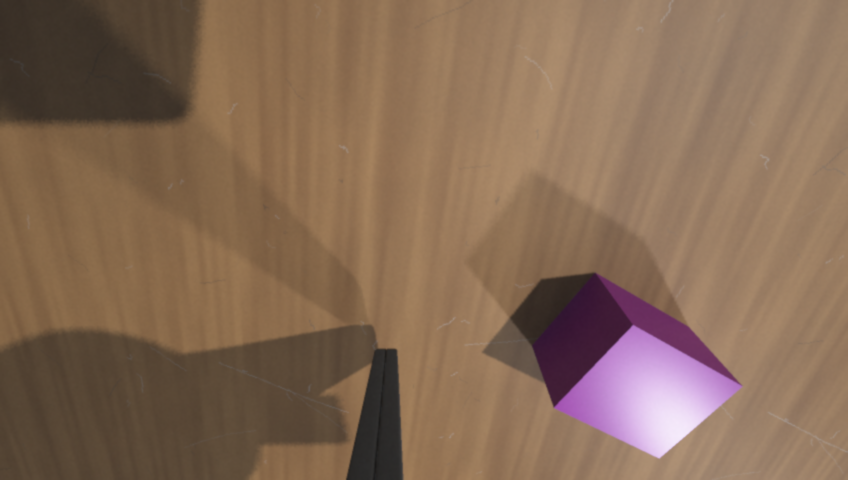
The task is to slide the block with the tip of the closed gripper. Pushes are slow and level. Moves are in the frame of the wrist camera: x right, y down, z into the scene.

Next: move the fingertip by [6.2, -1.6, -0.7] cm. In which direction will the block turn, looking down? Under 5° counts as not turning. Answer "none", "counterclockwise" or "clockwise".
clockwise
